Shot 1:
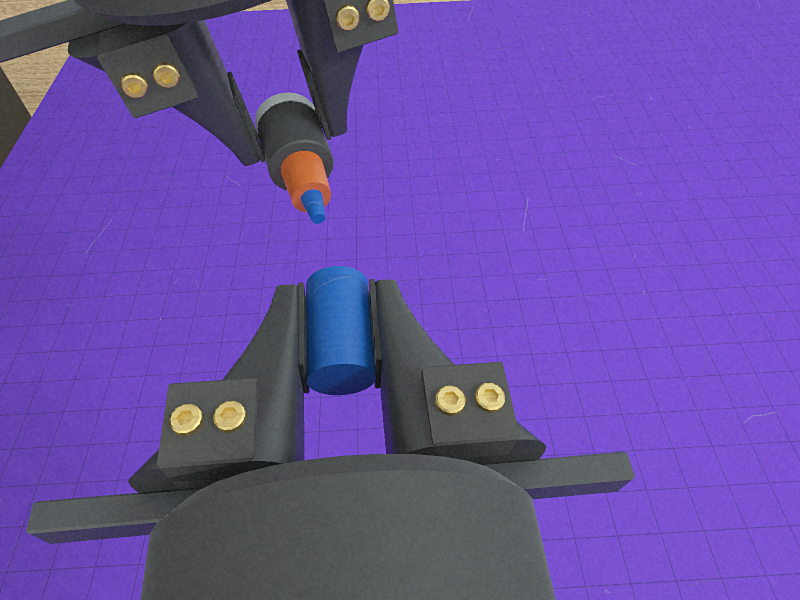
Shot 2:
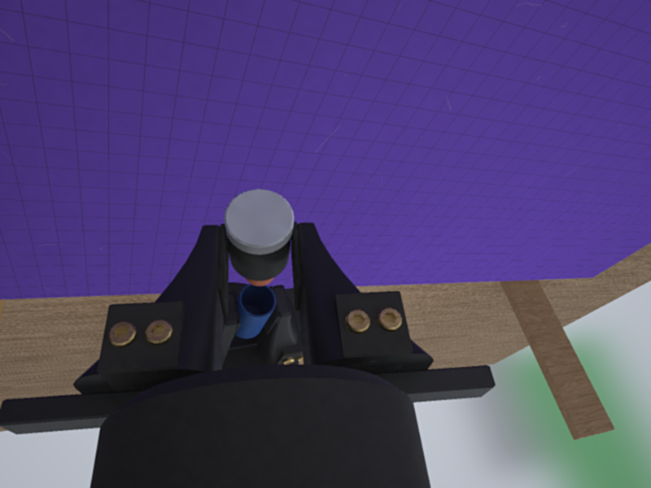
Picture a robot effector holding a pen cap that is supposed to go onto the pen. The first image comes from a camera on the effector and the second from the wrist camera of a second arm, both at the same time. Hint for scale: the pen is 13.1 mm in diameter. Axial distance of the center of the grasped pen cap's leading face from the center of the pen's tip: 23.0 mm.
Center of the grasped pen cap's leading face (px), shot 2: [258, 299]
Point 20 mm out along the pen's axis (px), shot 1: [335, 271]
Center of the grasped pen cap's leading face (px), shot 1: [336, 284]
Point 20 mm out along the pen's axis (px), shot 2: [259, 300]
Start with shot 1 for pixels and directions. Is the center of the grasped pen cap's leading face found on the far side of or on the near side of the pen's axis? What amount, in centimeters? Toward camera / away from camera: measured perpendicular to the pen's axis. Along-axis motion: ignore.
Far side, 0.17 cm
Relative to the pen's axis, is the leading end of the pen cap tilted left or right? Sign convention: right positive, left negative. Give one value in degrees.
+12
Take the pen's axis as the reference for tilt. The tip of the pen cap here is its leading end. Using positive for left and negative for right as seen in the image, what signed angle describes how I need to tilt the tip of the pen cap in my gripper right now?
12°
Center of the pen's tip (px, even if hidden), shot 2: [259, 281]
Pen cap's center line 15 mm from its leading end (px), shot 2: [251, 312]
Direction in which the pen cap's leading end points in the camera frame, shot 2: [0.32, -0.50, -0.81]
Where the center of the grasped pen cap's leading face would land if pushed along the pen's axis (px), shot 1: [317, 223]
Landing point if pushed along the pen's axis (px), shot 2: [257, 277]
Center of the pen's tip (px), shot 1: [318, 218]
